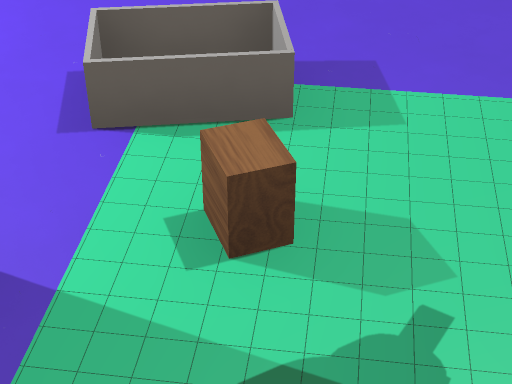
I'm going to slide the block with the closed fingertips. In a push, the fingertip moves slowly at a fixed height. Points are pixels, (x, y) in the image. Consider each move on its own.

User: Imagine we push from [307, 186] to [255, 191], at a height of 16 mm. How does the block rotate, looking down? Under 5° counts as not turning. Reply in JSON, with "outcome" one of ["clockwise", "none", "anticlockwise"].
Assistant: {"outcome": "anticlockwise"}

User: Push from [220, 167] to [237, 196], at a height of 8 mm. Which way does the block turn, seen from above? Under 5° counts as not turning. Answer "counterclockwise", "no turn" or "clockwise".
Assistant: no turn

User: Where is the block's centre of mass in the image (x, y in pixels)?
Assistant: [247, 187]

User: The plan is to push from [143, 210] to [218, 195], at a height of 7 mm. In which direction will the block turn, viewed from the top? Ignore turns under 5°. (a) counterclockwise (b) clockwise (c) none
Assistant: b

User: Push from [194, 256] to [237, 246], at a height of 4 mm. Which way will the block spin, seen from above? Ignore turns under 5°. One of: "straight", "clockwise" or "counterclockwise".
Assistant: counterclockwise

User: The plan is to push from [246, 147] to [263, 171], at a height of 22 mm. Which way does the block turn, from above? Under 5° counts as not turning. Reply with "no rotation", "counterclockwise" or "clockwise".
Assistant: clockwise

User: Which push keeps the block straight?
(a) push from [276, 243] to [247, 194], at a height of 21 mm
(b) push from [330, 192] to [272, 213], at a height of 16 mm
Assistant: (a)

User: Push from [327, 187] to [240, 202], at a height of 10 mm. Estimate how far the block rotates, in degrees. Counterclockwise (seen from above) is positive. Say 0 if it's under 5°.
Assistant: 37

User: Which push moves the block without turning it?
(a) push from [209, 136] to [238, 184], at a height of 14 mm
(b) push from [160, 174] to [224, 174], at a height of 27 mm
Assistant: (a)

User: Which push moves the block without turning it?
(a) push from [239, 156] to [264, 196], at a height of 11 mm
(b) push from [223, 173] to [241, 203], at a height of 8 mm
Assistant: (b)
